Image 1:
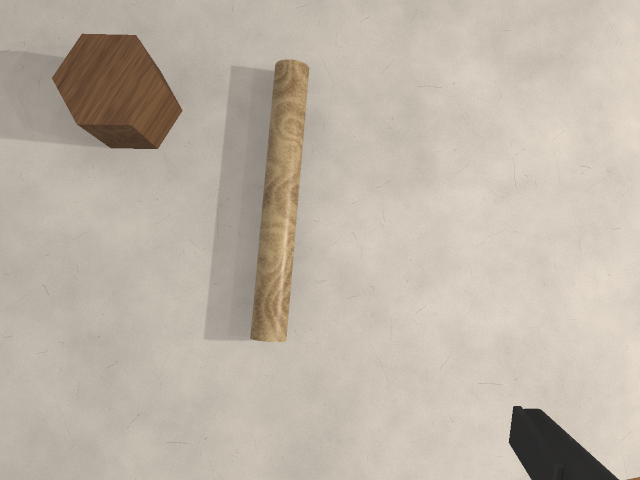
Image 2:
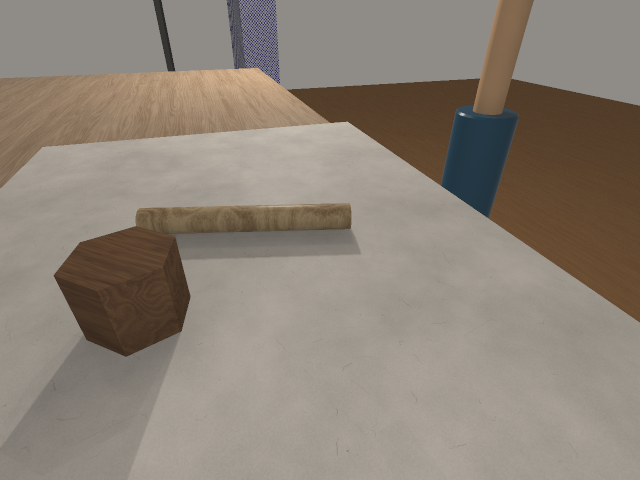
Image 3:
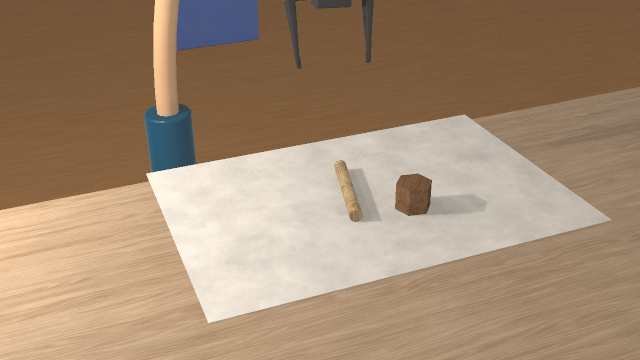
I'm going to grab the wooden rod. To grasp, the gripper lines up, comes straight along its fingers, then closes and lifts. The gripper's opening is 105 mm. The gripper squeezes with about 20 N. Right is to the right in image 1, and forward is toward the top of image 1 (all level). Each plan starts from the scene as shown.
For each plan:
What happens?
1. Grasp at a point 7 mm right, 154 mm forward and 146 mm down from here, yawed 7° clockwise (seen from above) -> The fingers miss it, and close on air.
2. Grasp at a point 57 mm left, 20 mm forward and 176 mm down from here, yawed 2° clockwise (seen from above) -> A finger hits the wooden rod on the way in.
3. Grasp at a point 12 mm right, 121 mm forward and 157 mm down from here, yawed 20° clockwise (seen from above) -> The fingers miss it, and close on air.
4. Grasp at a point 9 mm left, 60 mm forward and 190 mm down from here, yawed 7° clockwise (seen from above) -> A finger hits the table on the way in.
